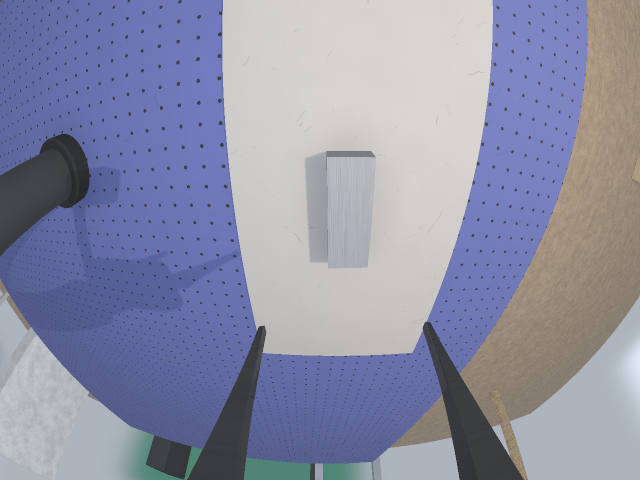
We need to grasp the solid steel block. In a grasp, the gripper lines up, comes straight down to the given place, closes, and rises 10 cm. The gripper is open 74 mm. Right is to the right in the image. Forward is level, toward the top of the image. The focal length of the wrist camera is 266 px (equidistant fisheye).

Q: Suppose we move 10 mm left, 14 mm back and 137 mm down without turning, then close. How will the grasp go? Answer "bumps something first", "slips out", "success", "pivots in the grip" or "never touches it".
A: bumps something first

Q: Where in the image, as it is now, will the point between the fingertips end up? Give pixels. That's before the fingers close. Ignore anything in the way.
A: (323, 217)

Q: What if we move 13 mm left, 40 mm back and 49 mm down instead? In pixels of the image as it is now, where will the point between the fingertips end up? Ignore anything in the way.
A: (319, 310)

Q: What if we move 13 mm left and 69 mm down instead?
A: (319, 246)

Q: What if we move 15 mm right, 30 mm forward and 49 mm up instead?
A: (420, 397)

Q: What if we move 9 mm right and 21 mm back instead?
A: (361, 353)

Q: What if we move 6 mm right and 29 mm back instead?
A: (353, 362)

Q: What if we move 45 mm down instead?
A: (341, 268)

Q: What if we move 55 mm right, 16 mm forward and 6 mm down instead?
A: (462, 290)

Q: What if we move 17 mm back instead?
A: (344, 350)
